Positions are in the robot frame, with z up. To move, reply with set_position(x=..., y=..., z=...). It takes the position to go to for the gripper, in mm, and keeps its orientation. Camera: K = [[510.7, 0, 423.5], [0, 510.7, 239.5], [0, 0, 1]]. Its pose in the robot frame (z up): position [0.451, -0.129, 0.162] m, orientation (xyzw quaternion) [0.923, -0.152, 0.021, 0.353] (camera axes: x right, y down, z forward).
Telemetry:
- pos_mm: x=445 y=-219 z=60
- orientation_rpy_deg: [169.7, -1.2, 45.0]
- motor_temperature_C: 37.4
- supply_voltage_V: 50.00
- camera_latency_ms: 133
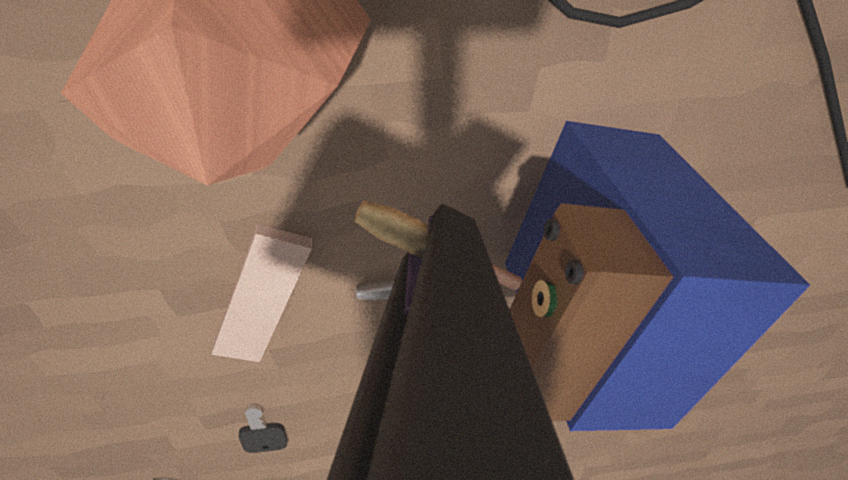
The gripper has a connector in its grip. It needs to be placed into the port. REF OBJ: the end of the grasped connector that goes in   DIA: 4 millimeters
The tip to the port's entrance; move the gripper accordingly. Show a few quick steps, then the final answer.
Now at x=445 y=-219 z=60
Move by x=5 y=-7 z=1
x: 445 + 5 = 450
y: -219 - 7 = -226
z: 60 + 1 = 61
Answer: set_position(x=450, y=-226, z=61)
